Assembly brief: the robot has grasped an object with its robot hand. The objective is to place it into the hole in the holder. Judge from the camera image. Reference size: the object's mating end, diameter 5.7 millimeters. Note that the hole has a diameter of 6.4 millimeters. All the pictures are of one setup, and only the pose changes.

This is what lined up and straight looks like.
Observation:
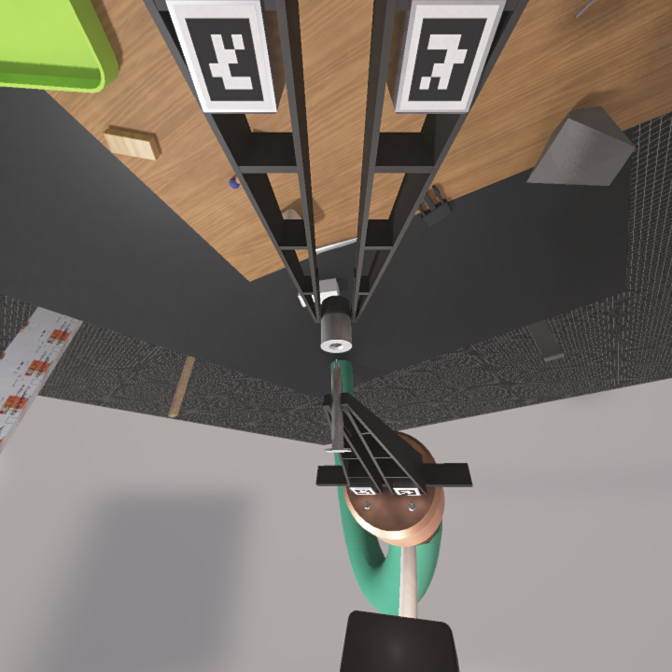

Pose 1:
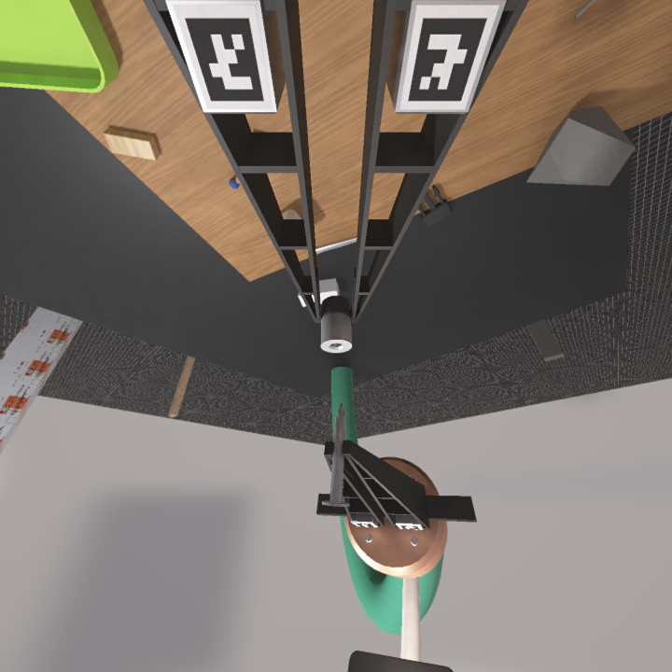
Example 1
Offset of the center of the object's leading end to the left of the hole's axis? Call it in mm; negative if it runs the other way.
-2

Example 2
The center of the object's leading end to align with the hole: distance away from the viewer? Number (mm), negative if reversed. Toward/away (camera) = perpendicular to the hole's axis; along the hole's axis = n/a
-8

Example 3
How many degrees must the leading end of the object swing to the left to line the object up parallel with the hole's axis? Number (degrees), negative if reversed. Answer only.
4

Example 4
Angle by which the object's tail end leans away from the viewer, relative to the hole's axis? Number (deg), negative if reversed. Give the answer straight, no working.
-1

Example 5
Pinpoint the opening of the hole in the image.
(336,346)

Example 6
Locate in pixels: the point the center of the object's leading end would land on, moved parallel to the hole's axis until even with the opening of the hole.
(340,351)

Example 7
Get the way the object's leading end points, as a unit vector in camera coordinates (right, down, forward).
[0.07, -0.88, 0.48]

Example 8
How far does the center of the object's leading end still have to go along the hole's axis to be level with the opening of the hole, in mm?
30 mm

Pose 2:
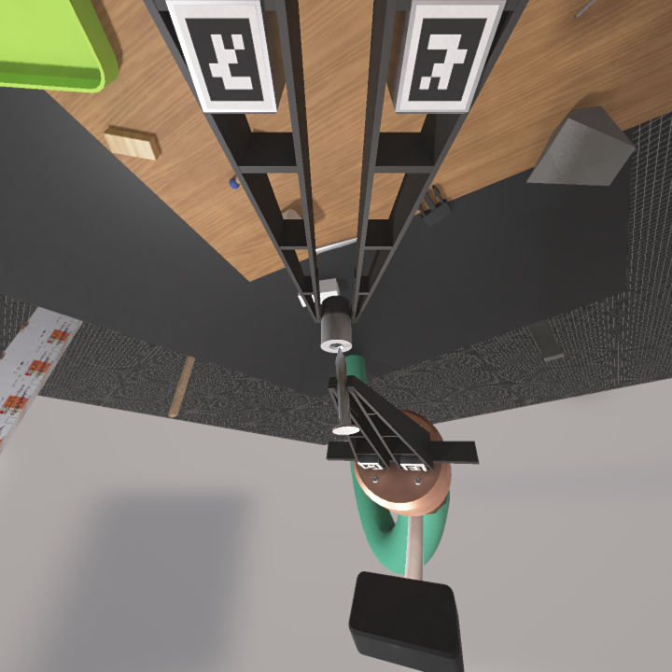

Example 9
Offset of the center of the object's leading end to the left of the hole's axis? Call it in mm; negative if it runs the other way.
-2

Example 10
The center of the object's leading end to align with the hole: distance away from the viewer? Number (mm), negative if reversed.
-1

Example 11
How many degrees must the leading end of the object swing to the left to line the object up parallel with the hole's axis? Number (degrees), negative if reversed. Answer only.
-3

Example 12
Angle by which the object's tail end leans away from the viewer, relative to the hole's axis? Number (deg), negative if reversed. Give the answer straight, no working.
-8

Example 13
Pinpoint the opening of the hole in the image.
(336,346)

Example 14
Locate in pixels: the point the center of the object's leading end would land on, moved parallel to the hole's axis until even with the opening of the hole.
(339,347)

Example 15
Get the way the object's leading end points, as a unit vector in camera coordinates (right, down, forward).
[-0.05, -0.81, 0.58]

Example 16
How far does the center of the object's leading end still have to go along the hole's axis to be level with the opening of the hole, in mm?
0 mm

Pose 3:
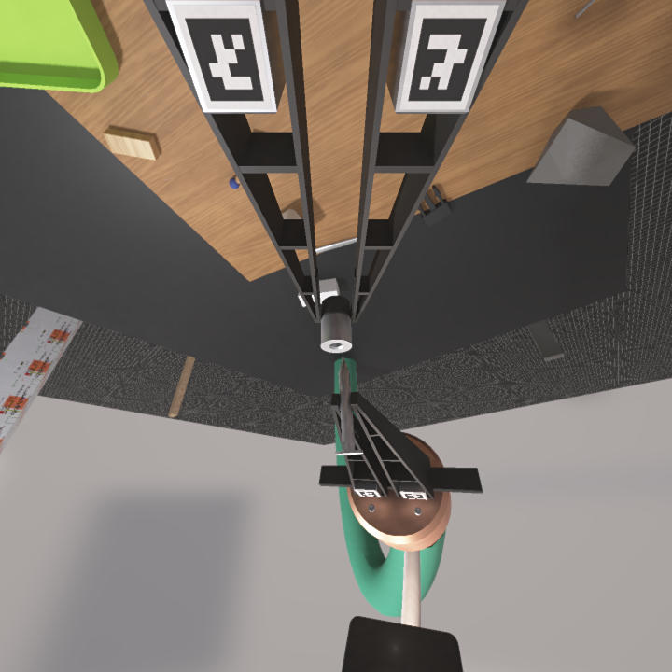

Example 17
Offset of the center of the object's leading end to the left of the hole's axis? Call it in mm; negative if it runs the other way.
-4

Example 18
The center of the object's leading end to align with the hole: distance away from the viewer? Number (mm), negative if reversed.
7

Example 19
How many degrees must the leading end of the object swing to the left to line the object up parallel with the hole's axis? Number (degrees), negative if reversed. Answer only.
-2

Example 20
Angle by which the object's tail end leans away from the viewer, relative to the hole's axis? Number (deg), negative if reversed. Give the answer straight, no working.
-1

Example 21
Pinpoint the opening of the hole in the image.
(336,346)

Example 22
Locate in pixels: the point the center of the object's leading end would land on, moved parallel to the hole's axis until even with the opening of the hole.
(342,341)

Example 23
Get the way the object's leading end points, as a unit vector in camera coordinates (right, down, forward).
[-0.04, -0.88, 0.47]

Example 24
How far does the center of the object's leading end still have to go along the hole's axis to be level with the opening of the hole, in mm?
10 mm

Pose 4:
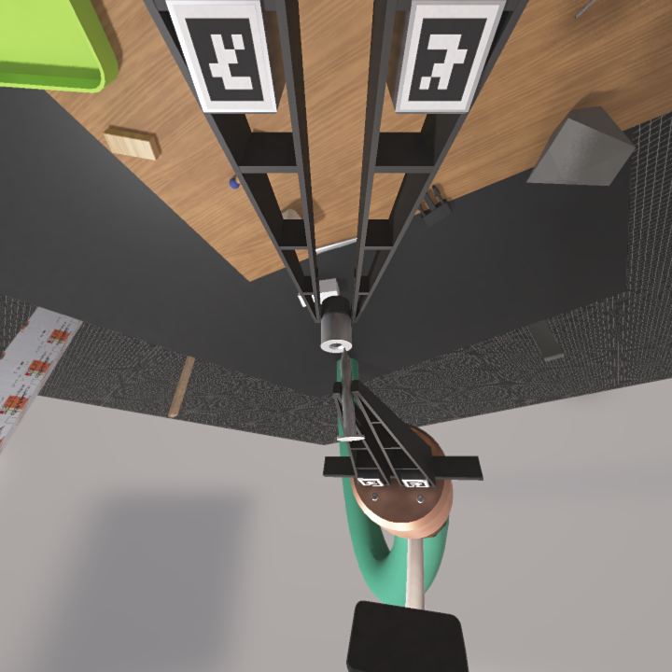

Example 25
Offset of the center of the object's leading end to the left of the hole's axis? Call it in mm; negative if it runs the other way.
-4

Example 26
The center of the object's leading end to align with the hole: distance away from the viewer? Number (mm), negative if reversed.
5

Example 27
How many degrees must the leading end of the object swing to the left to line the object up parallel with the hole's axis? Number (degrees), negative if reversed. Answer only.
-2

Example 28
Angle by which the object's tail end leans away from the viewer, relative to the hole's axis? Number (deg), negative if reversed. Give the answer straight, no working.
-2

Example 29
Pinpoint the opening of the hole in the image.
(336,346)

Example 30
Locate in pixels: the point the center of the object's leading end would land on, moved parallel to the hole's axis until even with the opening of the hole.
(344,342)

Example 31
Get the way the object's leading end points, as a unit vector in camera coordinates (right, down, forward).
[-0.05, -0.87, 0.49]

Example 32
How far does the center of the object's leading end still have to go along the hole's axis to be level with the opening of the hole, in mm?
3 mm
